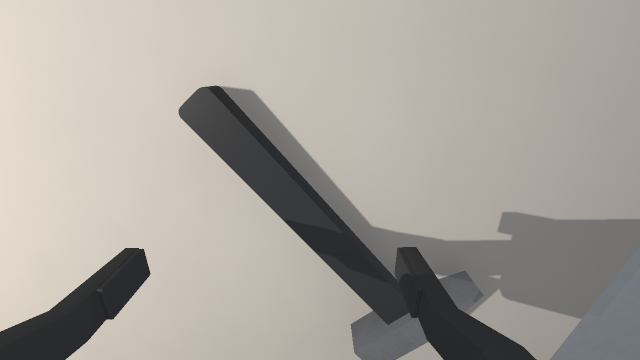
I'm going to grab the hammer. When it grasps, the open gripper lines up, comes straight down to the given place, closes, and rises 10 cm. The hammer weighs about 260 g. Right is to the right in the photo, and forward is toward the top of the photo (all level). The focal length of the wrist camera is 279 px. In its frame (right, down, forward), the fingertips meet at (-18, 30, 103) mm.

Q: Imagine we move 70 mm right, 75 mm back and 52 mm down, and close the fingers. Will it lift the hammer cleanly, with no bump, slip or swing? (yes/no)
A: yes
